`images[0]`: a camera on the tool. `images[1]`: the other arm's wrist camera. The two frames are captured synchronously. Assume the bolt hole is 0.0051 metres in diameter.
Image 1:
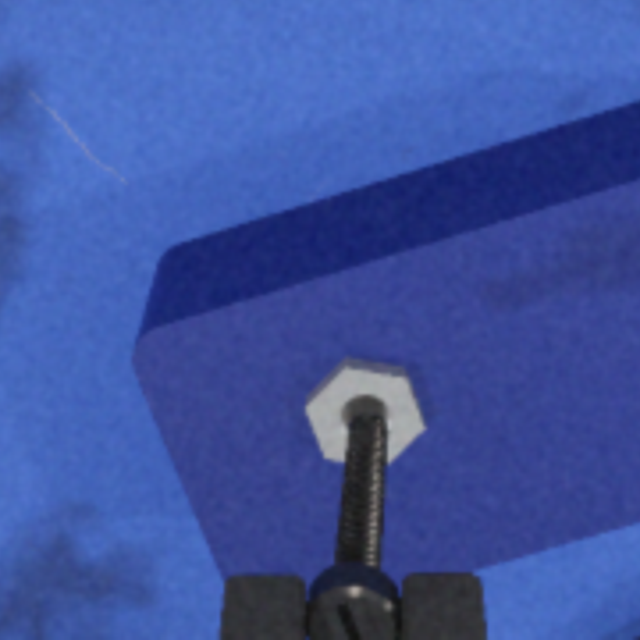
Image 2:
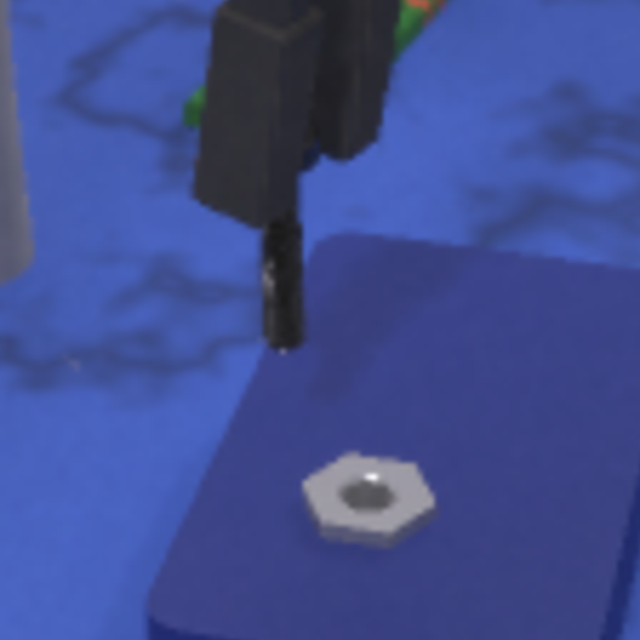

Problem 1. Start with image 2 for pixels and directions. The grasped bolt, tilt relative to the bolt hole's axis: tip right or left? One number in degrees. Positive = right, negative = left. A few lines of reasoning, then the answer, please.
Tip at (285, 340)
10 mm back along its center line: (281, 251)
If it were straight, that would be at (285, 248)
The difference has a component of 3.6 px left
At about 10.91 px/mm, that's 3.6 / 10.91 = 0.3 mm
Its back end leans asin(0.3 / 10) = 2° that way, so its tip points right
Answer: 2
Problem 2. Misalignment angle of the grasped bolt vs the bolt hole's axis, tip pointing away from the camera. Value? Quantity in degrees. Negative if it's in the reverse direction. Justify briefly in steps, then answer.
Tip at (285, 340)
10 mm back along its center line: (281, 251)
If it were straight, that would be at (285, 248)
The difference has a component of 3.1 px toward the camera
At about 5.6 px/mm, that's 3.1 / 5.6 = 0.6 mm
Its back end leans asin(0.6 / 10) = 3° that way, so its tip points away from the camera
Answer: 3
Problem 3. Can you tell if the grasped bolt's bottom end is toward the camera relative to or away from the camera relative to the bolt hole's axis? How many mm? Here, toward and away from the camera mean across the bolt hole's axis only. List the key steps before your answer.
Image 2: tip at (285, 340), bolt hole at (368, 492)
Image 1: tip at (368, 428), bolt hole at (365, 418)
Let g be the gap along the axis, d the offset away from image 2's camera, and s the offset to the right in image 2
s ≈ -8.0 mm
In image 2 it looks 14.0 mm out along the axis: 0.81 g + 0.59 d + 0.01 s = 14.0
In image 1 it looks 0.9 mm out along the axis: 0.61 g - 0.41 d + 0.68 s = 0.9
Solving: g = 13.7 mm, d = 5.0 mm
Answer: Away, 5.0 mm
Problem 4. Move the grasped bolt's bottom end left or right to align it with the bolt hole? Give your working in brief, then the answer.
Tip at (285, 340), bolt hole at (368, 492)
Gap along the axis ≈ 13.7 mm
Pushed straight in, it lands at (284, 459)
Its miss has a component of 83.9 px left
Scale that way ≈ 10.49 px/mm
Offset = 83.9 / 10.49 = 8.0 mm
Answer: Right
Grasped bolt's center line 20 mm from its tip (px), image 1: (354, 600)
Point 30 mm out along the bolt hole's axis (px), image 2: (374, 219)
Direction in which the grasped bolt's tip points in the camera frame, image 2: [0.07, 0.83, 0.55]
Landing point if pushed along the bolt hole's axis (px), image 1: (367, 340)
